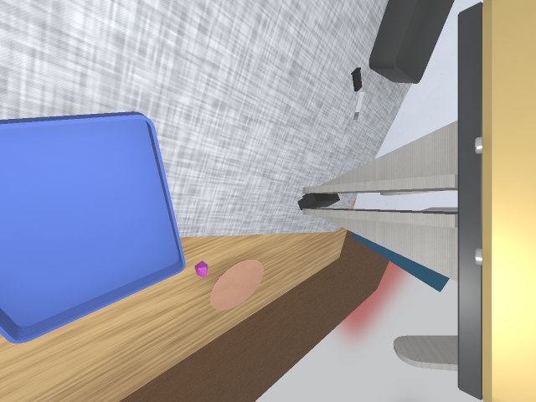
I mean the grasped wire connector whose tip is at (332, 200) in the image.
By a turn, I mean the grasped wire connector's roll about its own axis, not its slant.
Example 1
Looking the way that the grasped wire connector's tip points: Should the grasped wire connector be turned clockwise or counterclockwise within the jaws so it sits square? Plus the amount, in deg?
Clockwise, 25.6°
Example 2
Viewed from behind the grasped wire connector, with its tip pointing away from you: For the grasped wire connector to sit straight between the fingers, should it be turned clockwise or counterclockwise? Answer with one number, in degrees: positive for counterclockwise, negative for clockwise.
-25.6
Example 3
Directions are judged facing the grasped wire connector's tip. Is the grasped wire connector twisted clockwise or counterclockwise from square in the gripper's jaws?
Clockwise
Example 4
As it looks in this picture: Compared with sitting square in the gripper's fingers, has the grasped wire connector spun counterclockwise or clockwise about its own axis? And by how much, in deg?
Counterclockwise, 25.6°
